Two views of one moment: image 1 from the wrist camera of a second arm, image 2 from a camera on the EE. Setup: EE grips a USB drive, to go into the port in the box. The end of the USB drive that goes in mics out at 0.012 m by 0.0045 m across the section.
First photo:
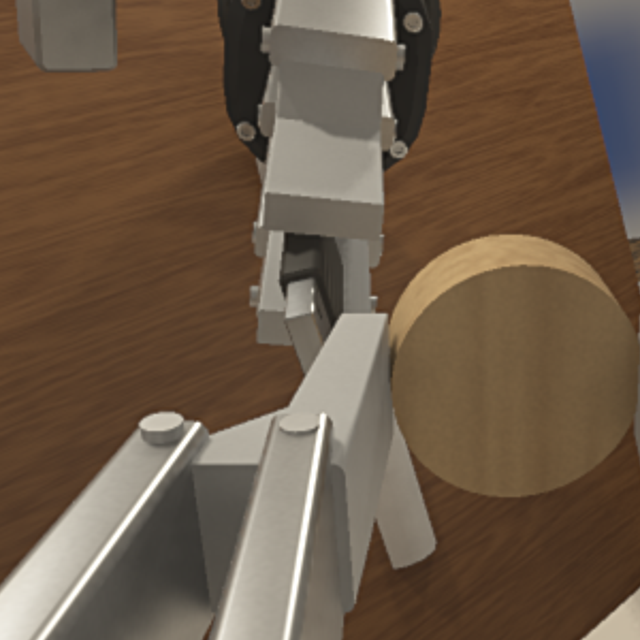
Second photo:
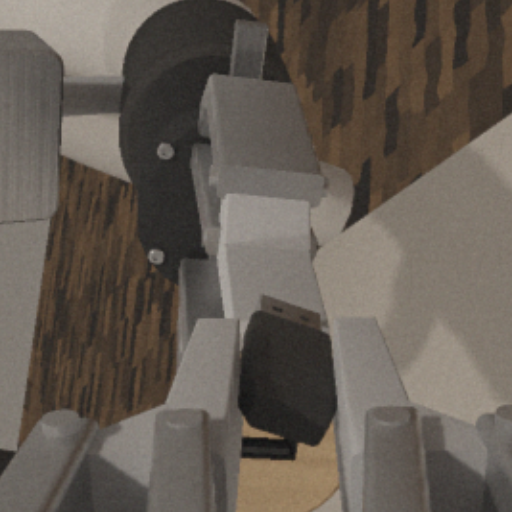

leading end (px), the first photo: (309, 349)
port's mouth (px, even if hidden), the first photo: (498, 340)
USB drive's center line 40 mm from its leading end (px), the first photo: (315, 238)
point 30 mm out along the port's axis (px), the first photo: (475, 278)
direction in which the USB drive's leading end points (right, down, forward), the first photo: [0.14, 0.53, -0.83]
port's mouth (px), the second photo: (266, 448)
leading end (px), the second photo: (286, 313)
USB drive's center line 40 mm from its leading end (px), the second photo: (287, 408)
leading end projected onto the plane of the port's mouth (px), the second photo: (286, 312)
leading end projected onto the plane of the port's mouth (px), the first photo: (309, 351)
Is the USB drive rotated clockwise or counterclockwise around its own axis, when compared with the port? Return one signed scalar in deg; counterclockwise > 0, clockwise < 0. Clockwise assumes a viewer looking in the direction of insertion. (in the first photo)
-12.2
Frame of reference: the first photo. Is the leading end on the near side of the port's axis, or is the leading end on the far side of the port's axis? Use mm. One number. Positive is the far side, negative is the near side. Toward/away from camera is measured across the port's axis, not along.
-3.3
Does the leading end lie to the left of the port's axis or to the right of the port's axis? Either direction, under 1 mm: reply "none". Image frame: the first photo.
left
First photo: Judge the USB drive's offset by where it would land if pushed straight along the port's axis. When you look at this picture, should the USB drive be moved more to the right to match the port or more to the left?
right
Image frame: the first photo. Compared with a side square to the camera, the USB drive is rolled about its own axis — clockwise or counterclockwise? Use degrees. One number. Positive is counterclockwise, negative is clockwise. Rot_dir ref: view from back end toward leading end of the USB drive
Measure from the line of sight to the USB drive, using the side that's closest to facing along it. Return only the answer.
-19.3
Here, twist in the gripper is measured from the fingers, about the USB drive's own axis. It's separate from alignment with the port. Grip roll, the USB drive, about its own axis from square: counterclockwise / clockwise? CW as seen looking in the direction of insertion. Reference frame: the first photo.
clockwise
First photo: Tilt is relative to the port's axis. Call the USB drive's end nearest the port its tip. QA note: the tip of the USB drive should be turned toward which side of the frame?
Right
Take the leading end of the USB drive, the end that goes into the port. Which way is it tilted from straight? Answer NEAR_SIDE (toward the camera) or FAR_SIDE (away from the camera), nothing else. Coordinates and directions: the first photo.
FAR_SIDE
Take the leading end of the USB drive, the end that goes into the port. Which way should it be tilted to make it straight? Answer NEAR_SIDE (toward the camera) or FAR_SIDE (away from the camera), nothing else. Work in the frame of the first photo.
NEAR_SIDE
